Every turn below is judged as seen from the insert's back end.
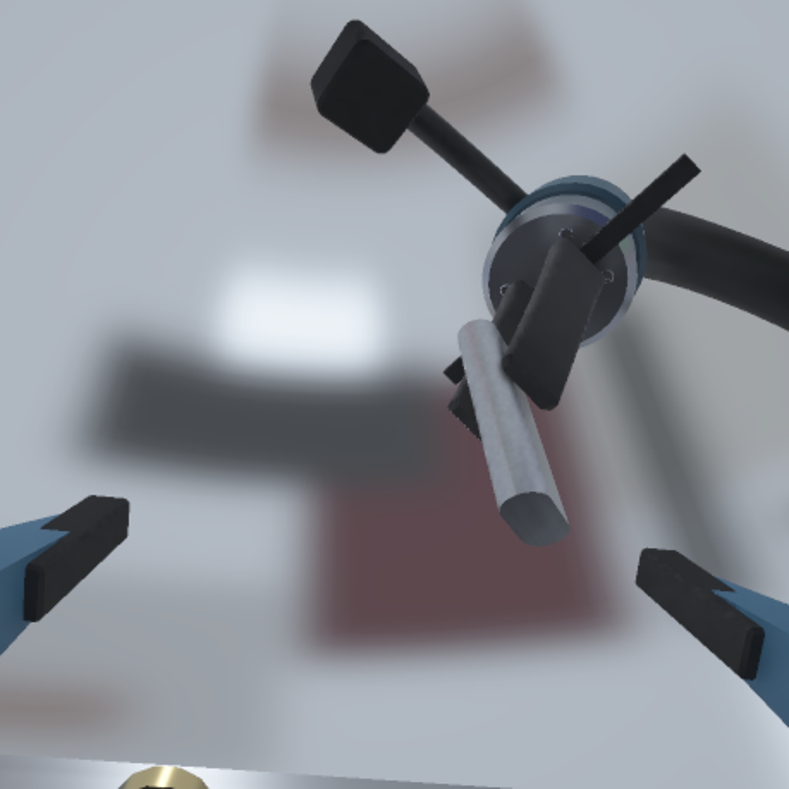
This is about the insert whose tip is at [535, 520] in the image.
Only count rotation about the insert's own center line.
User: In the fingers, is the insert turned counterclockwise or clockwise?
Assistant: Counterclockwise

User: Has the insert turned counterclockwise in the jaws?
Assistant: Yes
